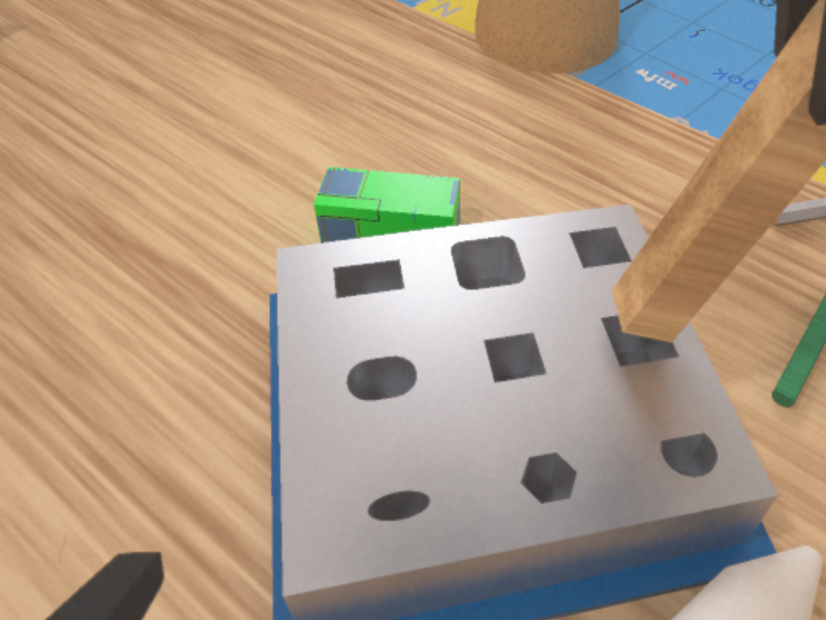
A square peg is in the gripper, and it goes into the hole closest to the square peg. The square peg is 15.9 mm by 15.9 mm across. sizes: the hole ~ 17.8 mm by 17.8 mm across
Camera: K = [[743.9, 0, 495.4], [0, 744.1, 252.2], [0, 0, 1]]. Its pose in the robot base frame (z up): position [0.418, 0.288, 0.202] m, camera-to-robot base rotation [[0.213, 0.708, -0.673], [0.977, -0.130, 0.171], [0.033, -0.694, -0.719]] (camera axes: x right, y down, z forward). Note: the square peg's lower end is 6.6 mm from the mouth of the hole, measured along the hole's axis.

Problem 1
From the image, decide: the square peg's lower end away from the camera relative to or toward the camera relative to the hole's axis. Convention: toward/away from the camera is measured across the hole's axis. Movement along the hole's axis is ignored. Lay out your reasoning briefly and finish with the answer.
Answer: Tip at [641, 315], hole at [639, 337]
Gap along the axis ≈ 6.6 mm
Pushed straight in, it lands at [637, 330]
Its miss has a component of 6.0 px away from the camera
Scale that way ≈ 2.65 px/mm
Offset = 6.0 / 2.65 = 2.3 mm
=> away
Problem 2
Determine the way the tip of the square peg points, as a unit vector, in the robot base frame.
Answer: [-0.01, -0.34, -0.94]
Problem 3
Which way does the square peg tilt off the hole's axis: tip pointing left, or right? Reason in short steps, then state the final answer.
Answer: Tip at [641, 315]
50 mm back along its center line: [742, 185]
If it were straight, that would be at [678, 182]
The difference has a component of 63.9 px right
At about 4.3 px/mm, that's 63.9 / 4.3 = 14.9 mm
Its top leans asin(14.9 / 50) = 17° that way, so its tip points left
=> left
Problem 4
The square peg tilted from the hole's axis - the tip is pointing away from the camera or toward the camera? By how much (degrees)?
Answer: toward, 10°
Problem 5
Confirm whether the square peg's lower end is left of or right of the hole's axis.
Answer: left
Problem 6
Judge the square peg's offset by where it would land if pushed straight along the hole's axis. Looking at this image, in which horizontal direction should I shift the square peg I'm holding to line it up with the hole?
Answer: To the right.
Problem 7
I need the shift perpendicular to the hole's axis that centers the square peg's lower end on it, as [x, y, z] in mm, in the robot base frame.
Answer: [2.4, -0.3, 0.0]
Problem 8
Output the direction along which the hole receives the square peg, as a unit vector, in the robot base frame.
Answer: [0.00, 0.00, -1.00]
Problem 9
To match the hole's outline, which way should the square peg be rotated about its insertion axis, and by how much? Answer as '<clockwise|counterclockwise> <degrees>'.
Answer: counterclockwise 8
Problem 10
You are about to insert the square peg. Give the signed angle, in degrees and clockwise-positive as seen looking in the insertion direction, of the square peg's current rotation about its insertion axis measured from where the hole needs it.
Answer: +8°
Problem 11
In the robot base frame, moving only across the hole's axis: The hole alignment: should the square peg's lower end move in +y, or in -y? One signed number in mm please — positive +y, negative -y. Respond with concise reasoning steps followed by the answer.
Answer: Move right ≈ 1.0 mm, along [0.53, 0.85, 0.00]
Move away from the camera ≈ -2.3 mm, along [-0.85, 0.53, 0.00]
y: 1.0 × 0.85 + -2.3 × 0.53 = -0.4 mm
=> -0.4
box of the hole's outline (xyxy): [600, 309, 679, 366]
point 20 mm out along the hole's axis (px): [652, 291]
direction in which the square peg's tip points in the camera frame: [-0.37, 0.69, 0.63]
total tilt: 20°
